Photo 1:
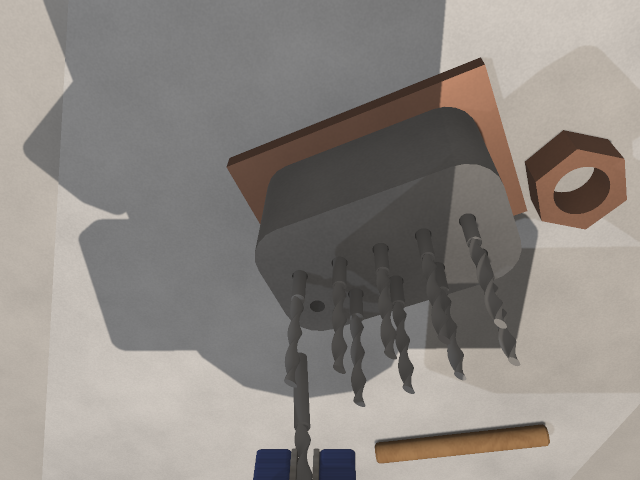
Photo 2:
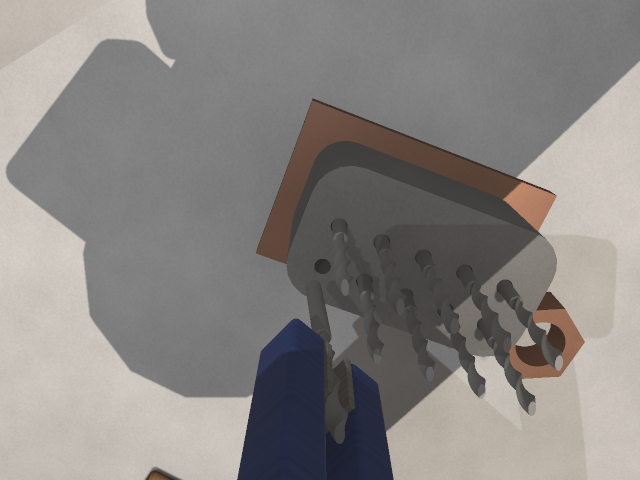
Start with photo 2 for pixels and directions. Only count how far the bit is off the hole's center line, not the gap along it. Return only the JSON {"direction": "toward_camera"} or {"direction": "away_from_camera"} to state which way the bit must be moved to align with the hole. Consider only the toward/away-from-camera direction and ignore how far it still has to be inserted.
{"direction": "away_from_camera"}

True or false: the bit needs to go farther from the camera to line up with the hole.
True

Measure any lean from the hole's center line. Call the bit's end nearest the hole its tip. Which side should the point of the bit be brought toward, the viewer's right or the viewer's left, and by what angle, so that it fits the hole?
The viewer's right, 5°

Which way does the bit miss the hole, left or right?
left

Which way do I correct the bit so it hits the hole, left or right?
right
